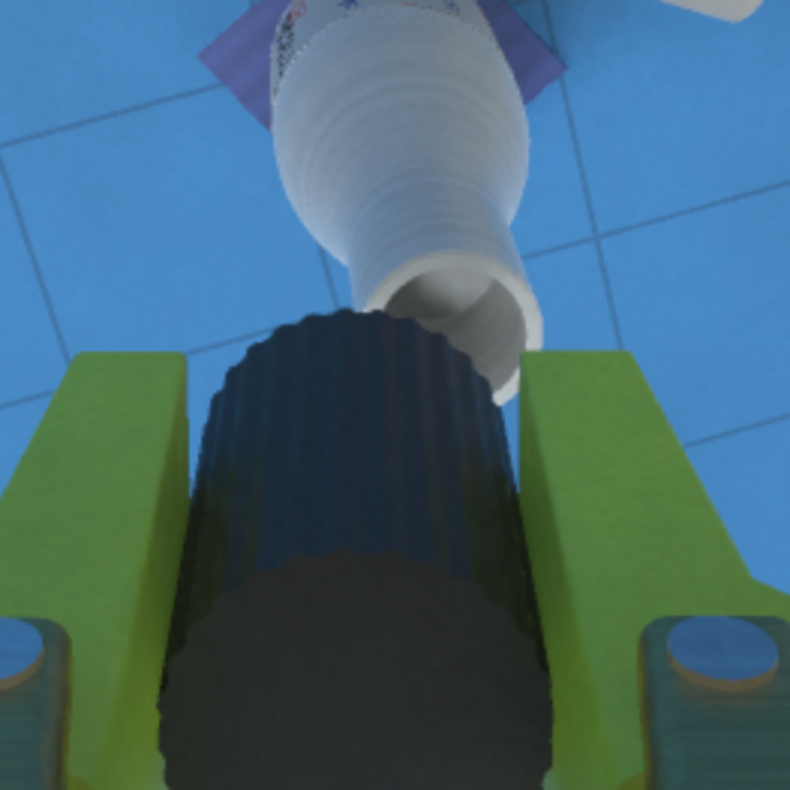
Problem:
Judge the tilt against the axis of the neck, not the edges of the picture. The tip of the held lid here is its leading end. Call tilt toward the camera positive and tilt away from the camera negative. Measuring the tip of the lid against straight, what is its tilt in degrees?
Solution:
-2°

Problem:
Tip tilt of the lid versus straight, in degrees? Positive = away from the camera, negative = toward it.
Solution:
+2°

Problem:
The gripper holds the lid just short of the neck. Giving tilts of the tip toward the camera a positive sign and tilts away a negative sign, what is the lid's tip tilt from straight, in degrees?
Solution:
-2°

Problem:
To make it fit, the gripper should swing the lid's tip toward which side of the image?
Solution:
Left

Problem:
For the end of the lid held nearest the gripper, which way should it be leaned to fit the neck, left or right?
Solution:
right

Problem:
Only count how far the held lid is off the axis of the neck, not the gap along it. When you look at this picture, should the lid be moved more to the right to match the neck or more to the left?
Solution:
right

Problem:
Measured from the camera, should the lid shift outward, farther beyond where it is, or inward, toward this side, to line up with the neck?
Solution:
Outward
